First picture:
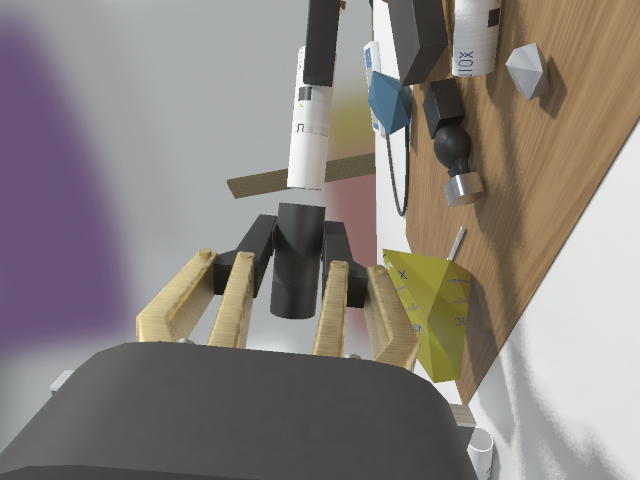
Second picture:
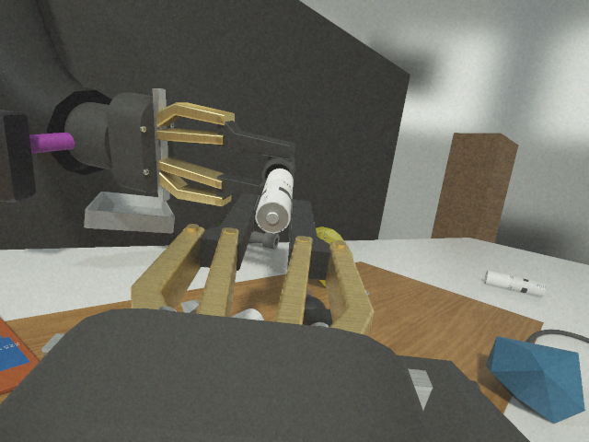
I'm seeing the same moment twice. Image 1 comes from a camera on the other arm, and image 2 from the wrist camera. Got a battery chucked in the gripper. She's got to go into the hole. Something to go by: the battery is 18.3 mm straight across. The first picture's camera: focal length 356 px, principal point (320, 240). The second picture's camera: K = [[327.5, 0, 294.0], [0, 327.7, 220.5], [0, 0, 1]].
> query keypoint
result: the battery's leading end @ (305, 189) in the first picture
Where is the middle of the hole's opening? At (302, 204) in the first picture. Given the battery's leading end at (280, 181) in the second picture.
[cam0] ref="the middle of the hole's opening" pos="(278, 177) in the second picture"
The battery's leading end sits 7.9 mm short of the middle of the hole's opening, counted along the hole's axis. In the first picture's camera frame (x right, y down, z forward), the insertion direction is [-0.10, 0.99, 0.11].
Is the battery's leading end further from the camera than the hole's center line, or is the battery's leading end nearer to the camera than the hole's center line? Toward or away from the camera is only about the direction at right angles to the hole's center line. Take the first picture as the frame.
further
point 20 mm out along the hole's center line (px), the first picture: (306, 164)
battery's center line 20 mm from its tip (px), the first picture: (309, 148)
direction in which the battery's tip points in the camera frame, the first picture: [-0.10, 0.99, 0.11]
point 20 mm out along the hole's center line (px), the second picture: (276, 185)
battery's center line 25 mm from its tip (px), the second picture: (277, 192)
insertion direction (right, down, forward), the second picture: [0.02, -0.40, 0.92]
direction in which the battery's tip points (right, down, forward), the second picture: [0.02, -0.40, 0.92]
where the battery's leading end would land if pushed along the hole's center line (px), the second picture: (280, 178)
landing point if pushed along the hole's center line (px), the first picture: (303, 204)
